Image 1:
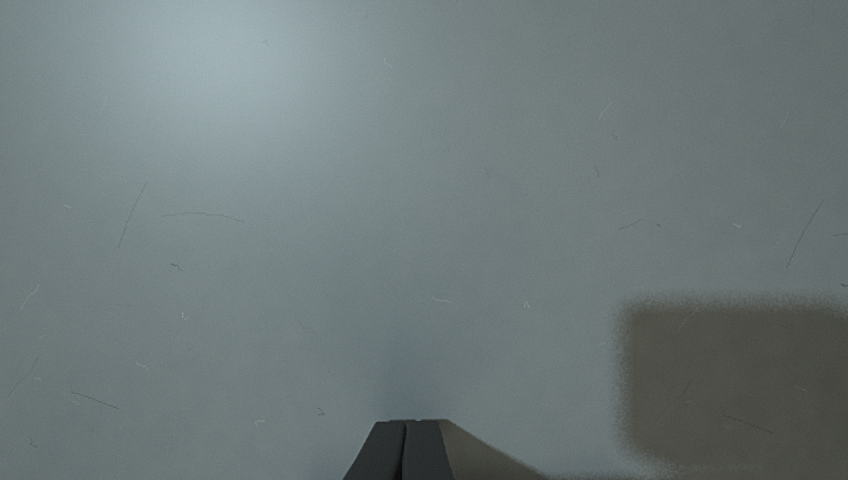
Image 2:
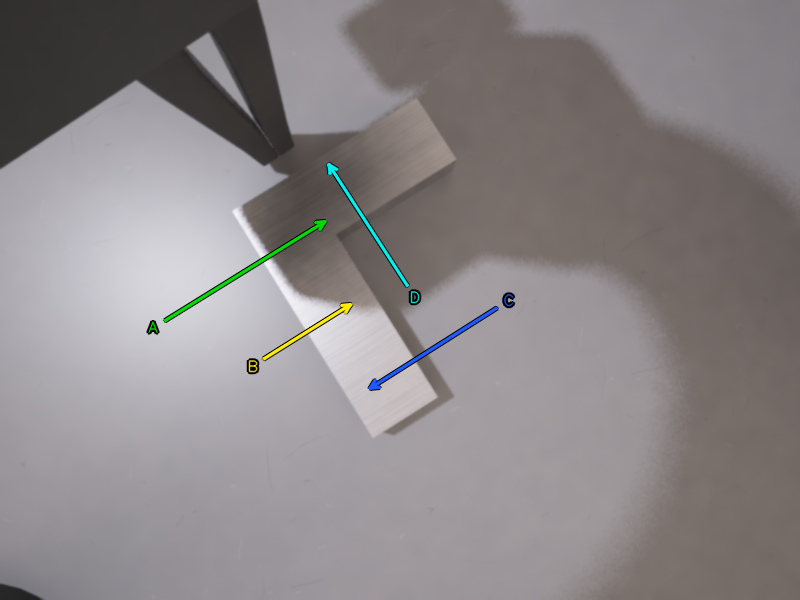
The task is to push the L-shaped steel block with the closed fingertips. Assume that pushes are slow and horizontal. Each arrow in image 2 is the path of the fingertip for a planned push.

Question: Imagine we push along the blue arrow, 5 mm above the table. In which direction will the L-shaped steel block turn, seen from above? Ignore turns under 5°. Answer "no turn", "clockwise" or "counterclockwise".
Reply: clockwise

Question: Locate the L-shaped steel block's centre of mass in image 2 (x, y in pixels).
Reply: [350, 257]
